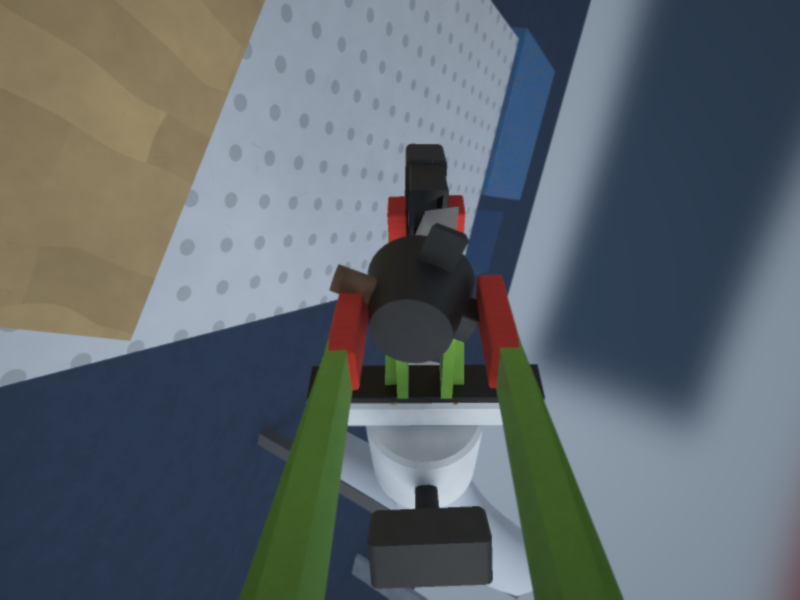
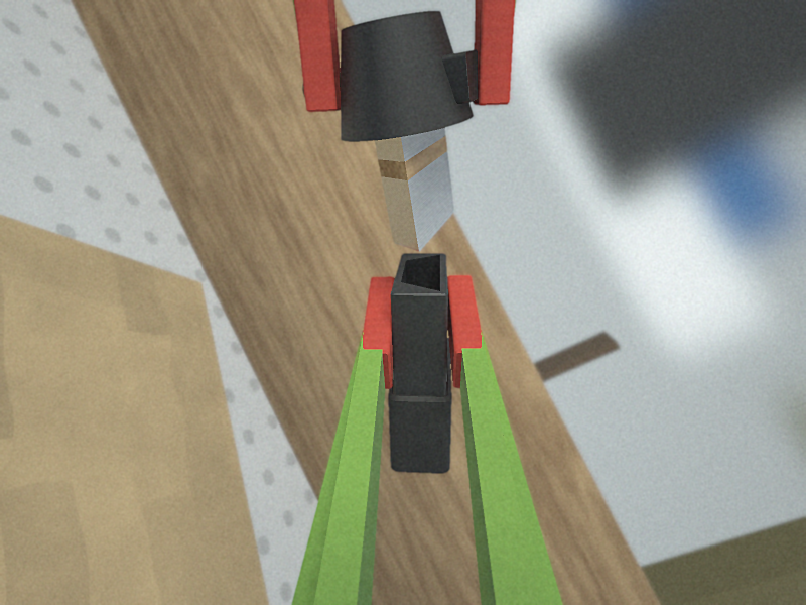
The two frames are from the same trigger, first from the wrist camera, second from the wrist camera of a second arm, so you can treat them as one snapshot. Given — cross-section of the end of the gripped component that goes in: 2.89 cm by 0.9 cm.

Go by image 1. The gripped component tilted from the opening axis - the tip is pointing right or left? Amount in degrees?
right, 8.6 degrees
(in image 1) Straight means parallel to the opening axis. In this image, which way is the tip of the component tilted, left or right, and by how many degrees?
Right, 8.6 degrees
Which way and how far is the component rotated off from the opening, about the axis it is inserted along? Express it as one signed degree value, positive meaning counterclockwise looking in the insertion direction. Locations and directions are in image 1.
-18.5°
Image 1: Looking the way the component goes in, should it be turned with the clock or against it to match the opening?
Against it
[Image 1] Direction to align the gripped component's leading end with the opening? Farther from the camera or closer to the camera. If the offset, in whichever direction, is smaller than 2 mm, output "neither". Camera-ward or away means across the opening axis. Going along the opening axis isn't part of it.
farther
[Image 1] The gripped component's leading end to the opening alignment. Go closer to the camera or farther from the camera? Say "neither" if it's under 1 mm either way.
farther
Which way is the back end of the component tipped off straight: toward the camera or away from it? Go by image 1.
The back end is tipped away from the camera.
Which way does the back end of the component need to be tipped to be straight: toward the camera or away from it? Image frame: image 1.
The back end needs to be tipped toward the camera.
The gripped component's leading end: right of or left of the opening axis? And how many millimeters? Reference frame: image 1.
right, 0.6 mm
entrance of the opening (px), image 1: x=427, y=234
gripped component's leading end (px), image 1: x=429, y=236
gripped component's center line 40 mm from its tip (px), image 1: x=414, y=314
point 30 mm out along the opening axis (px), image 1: x=431, y=278
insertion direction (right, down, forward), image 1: [0.01, -0.56, 0.83]
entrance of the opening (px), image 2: x=421, y=270
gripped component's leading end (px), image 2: x=422, y=231
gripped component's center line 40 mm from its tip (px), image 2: x=396, y=59
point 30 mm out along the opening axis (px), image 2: x=421, y=149
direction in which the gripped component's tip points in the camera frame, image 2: [0.16, 0.88, 0.46]
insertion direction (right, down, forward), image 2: [0.02, 0.93, 0.38]
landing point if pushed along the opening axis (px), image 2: x=422, y=266
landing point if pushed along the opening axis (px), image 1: x=427, y=224
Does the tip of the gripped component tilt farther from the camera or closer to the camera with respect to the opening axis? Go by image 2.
farther
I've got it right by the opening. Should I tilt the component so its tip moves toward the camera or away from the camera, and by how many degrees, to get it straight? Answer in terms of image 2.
Tip toward the camera, 5.5°
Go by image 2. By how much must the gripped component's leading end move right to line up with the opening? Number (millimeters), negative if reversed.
-0.2
